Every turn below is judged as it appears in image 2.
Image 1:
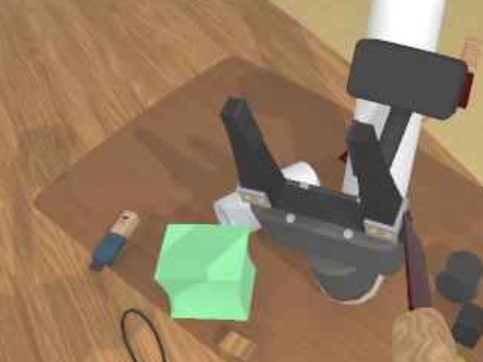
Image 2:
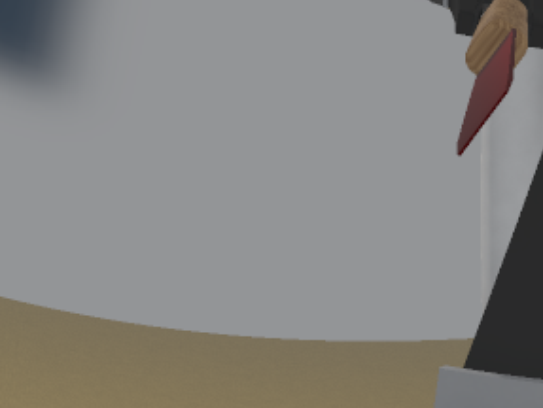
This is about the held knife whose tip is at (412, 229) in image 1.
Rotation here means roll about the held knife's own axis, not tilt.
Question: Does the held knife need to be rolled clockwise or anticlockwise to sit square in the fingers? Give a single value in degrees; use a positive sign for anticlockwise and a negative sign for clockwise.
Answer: 27
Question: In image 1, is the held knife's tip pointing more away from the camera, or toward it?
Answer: away
